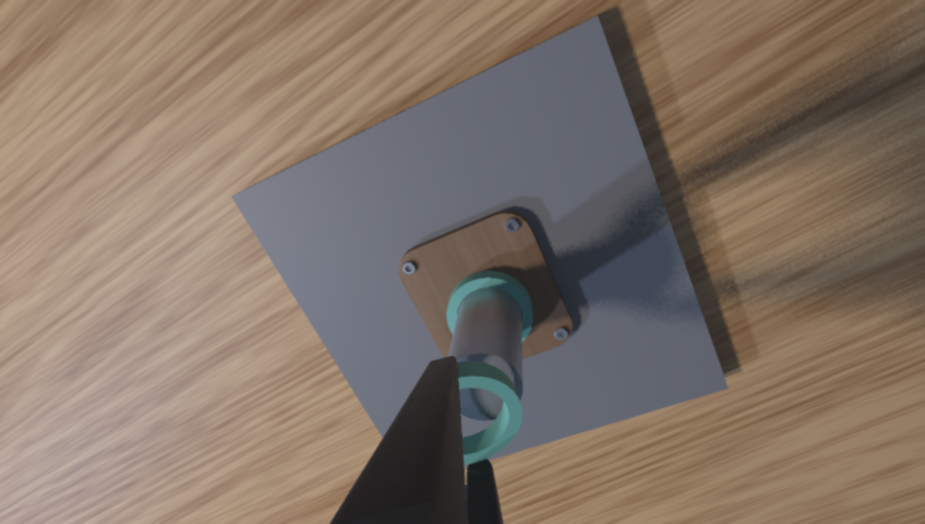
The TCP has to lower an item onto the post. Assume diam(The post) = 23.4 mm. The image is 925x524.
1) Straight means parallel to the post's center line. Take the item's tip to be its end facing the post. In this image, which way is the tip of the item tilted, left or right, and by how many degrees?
Left, 15 degrees
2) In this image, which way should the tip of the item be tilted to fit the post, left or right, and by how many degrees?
Right, 15 degrees
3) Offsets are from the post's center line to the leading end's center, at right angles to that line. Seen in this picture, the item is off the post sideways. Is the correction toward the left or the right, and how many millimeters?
Toward the right, 5.2 mm
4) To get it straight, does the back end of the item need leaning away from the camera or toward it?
Toward the camera
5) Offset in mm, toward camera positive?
-2.3 mm
